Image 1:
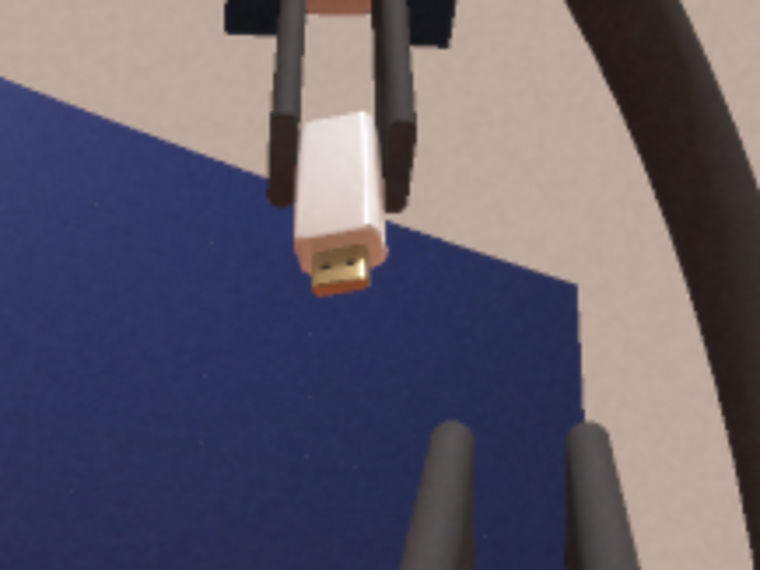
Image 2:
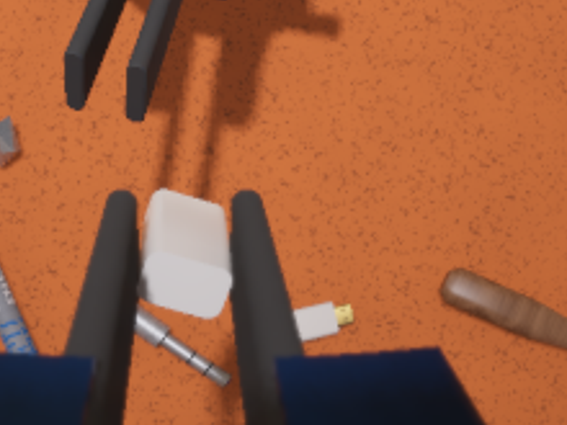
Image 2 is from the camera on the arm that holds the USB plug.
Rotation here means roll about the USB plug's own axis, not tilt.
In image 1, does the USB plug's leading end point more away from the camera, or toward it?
Toward
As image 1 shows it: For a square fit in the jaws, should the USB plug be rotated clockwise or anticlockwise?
Clockwise
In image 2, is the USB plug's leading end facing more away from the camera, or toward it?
Away
